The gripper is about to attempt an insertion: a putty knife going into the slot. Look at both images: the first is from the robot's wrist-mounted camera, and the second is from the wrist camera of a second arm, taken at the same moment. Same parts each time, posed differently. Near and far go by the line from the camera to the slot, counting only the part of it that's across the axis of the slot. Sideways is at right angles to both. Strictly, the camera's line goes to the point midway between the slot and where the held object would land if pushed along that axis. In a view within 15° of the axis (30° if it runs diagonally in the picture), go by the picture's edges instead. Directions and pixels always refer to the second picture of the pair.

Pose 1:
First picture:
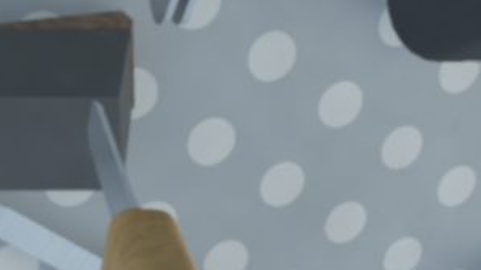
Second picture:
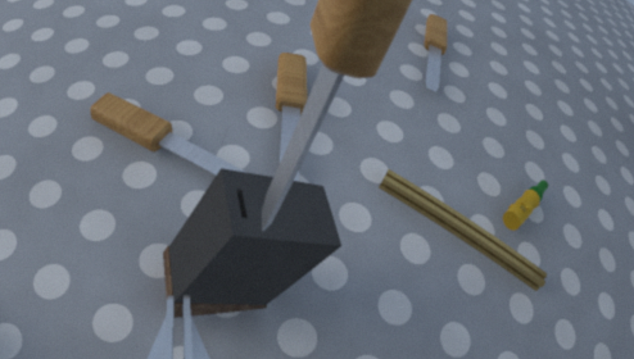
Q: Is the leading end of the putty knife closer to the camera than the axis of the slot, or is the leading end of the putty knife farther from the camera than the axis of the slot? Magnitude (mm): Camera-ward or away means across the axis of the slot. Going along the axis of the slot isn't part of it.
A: Closer, 9 mm

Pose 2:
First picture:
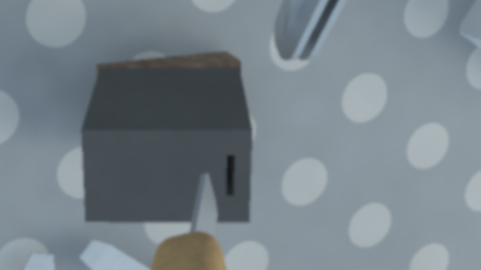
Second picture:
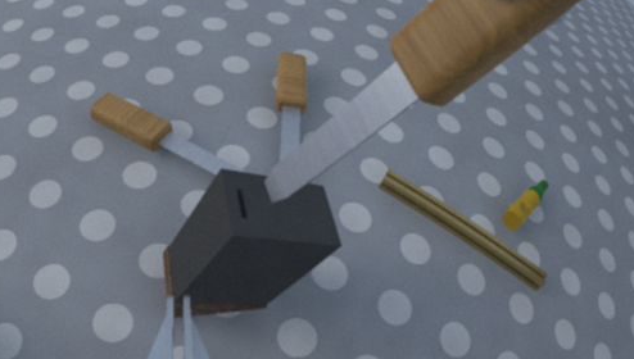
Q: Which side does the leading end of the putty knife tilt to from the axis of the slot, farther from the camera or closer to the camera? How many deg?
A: Farther, 3°
